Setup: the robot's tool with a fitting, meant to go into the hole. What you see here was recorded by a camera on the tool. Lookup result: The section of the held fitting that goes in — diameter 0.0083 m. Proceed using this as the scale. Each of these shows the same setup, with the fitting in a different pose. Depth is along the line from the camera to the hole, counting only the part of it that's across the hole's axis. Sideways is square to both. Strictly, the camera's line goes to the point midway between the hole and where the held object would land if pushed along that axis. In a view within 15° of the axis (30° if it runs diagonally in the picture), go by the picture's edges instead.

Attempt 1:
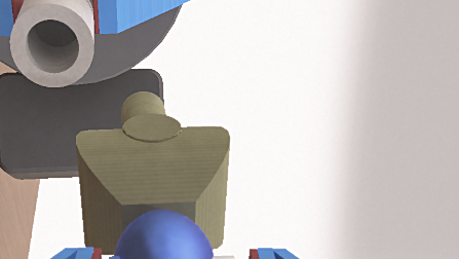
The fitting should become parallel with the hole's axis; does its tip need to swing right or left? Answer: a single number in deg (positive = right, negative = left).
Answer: 0
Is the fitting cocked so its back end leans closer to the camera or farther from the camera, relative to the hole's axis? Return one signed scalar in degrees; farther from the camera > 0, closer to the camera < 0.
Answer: +5

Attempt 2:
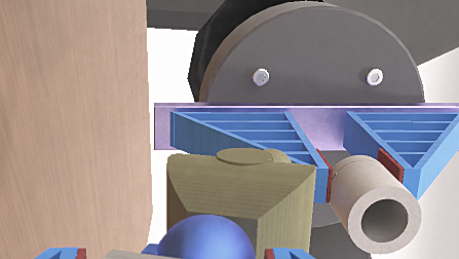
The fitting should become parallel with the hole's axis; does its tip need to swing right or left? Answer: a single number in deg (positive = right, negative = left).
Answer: -18
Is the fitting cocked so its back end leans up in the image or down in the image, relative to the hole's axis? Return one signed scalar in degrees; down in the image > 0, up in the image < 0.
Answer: 0

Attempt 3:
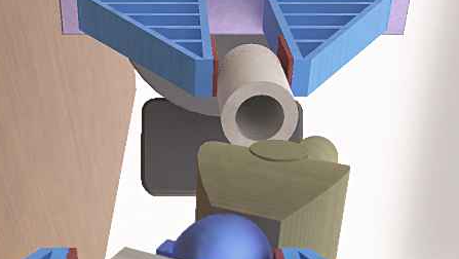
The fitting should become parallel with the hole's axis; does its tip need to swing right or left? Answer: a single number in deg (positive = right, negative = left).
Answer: -22
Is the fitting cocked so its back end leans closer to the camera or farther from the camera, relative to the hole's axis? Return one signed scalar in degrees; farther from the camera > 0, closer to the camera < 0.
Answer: -15

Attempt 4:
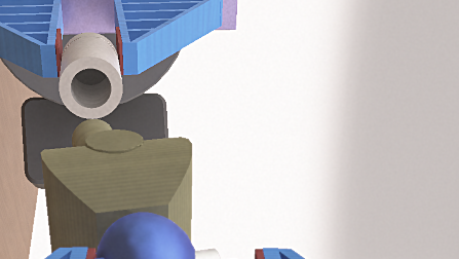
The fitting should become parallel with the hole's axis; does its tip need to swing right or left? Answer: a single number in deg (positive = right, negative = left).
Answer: +8
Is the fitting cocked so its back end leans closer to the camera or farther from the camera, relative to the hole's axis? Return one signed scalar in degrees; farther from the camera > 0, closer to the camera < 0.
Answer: -1
